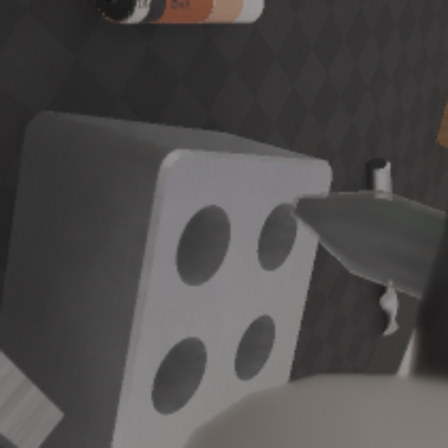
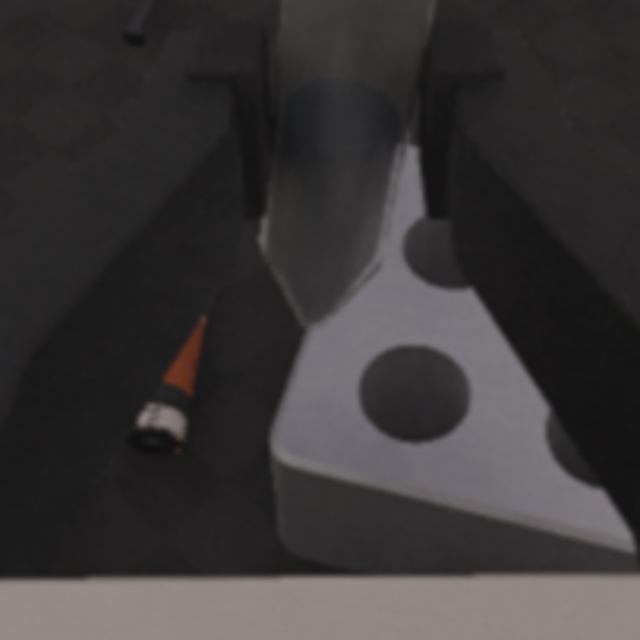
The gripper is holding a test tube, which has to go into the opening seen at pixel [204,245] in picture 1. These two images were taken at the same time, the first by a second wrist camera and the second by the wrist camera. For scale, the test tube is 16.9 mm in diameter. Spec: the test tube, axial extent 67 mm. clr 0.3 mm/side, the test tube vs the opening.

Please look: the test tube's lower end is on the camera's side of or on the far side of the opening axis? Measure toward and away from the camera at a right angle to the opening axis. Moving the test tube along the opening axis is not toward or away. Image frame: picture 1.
Camera's side

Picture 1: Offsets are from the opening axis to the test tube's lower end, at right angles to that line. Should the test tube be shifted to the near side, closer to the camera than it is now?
No

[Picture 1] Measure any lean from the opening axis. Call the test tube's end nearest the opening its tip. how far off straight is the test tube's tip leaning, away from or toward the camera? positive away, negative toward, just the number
-8.2°

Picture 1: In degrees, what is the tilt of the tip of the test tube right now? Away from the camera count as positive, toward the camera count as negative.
-8.2°

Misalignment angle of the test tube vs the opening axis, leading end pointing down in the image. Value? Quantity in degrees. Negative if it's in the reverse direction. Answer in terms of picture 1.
-3.1

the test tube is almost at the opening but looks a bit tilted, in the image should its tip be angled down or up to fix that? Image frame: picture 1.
its tip should be angled down.
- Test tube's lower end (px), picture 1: (295,205)
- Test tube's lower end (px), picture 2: (313,317)
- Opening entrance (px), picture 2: (414,392)
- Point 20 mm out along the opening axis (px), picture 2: (419,316)
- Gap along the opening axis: 20.7 mm
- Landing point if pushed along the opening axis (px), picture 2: (316,395)
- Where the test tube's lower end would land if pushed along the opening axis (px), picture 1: (203,177)

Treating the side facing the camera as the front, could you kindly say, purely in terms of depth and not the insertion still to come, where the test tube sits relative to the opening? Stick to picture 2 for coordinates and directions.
In front of it

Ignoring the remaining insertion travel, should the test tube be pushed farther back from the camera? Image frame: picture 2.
Yes.
